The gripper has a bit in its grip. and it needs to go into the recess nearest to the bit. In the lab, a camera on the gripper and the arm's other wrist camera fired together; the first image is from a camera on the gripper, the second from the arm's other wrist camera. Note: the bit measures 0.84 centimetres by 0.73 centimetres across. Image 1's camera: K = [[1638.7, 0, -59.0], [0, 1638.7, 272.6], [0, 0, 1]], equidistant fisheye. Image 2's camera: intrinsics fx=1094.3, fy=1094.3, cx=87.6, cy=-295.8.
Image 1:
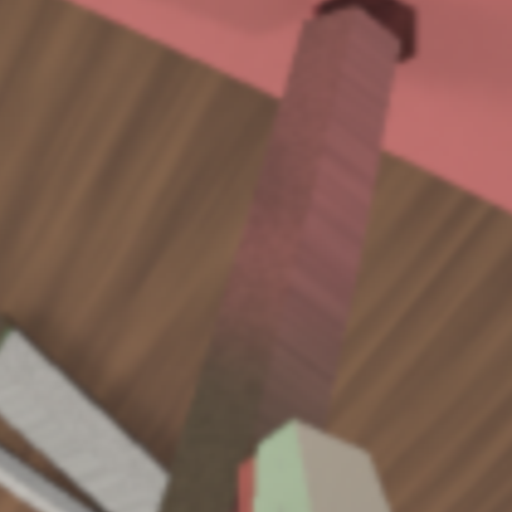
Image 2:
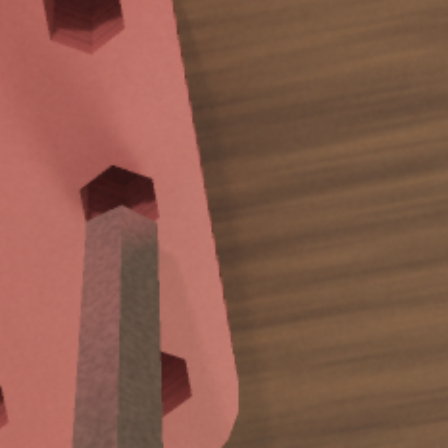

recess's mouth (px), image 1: x=364, y=31
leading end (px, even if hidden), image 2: x=122, y=235
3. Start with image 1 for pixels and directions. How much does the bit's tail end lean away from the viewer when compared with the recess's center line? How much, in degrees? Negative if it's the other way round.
-5
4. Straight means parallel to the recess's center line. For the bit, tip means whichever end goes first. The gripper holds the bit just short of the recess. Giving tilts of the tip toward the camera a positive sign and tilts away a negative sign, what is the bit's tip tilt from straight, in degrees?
-5°
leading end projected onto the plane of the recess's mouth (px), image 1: x=350, y=23
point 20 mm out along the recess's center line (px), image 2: x=121, y=342
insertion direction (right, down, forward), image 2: [0.02, -0.16, 0.99]
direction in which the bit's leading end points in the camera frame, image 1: [0.32, -0.61, 0.73]
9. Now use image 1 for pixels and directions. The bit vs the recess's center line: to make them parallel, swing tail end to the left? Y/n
no
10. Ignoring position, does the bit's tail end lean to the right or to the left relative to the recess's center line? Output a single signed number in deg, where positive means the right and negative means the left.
-4
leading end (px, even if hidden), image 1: x=348, y=51
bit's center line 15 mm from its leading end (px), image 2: x=119, y=359
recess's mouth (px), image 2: x=119, y=203
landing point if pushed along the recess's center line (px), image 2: x=121, y=214
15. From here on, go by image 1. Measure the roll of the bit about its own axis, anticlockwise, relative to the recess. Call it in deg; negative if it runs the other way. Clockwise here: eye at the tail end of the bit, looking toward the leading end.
-10
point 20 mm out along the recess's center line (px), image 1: x=352, y=205
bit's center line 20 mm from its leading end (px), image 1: x=310, y=210
